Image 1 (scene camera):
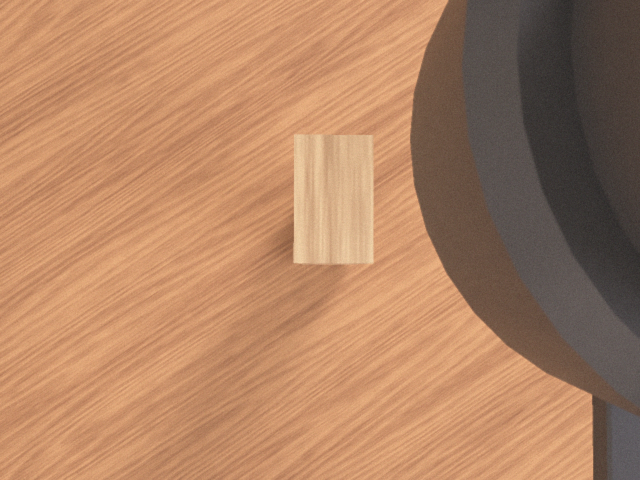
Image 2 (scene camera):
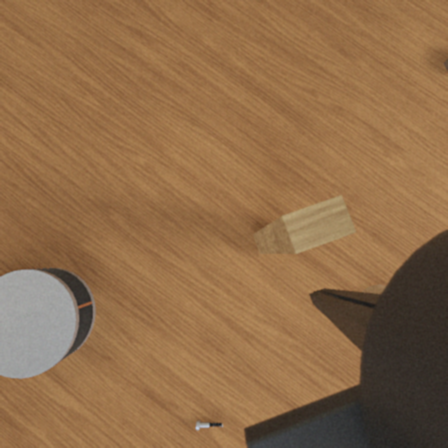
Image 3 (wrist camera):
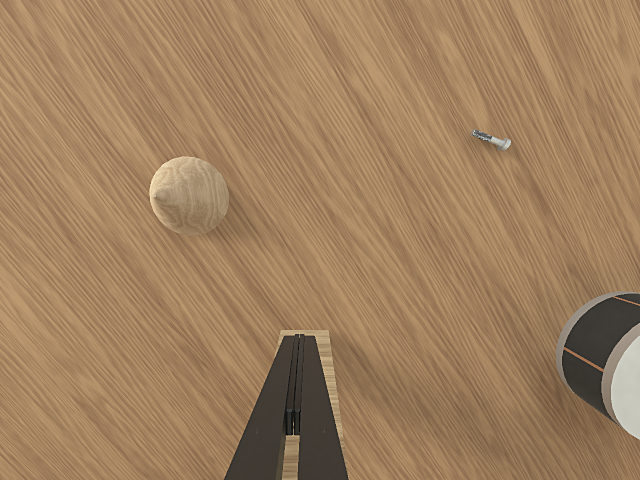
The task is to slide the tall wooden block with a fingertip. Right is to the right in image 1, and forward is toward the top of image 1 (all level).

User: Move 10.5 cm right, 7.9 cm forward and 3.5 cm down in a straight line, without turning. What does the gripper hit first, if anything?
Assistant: Nothing
